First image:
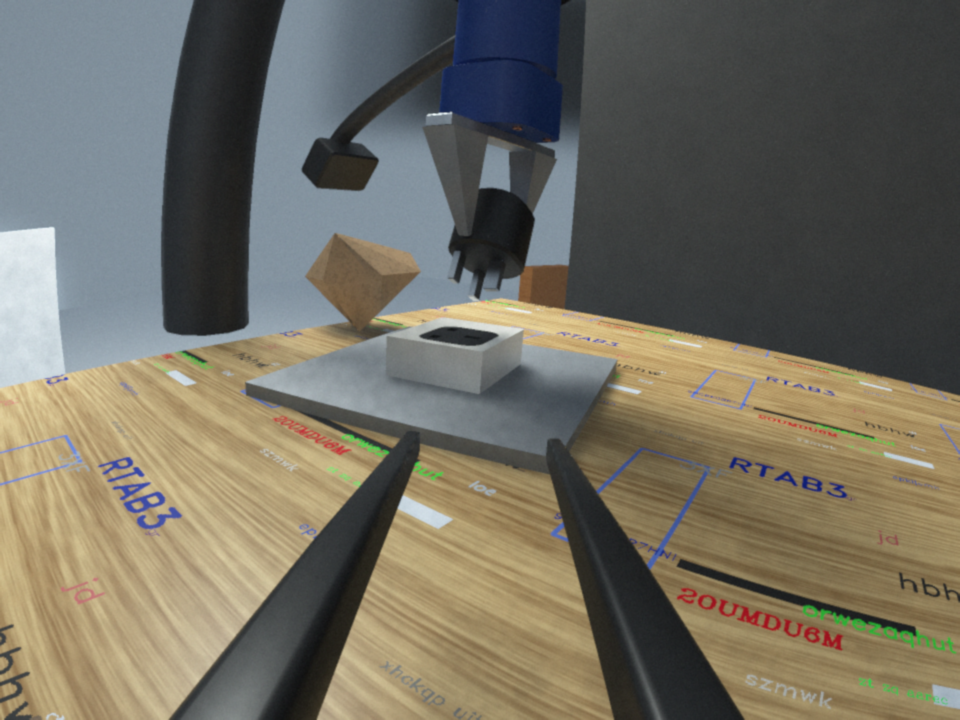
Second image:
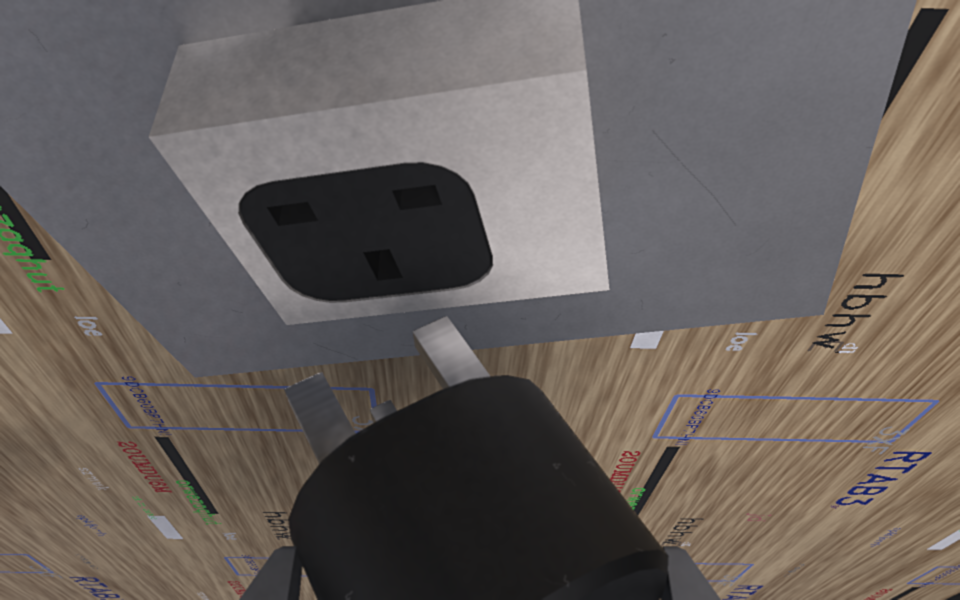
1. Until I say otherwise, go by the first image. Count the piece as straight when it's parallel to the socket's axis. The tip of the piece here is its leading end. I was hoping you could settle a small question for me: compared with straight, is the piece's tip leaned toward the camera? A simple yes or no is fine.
Yes

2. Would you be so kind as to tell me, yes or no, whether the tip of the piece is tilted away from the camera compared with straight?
No

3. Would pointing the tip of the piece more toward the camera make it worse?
Yes

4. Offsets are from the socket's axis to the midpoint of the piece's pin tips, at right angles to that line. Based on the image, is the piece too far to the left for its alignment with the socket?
No

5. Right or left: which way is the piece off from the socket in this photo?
It's off to the right.

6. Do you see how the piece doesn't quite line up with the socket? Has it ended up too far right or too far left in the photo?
It's ended up too far right.

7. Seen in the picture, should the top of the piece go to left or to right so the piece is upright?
left

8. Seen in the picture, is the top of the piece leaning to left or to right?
right

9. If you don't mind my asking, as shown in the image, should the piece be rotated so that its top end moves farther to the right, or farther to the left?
Its top end should move 10° farther to the left.

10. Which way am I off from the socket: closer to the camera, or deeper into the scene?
Closer to the camera.

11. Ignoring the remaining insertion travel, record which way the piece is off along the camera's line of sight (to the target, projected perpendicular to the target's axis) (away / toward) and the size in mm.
Toward, 3.3 mm

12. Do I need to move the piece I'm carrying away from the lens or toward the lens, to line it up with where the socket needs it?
I need to move it away from the lens.
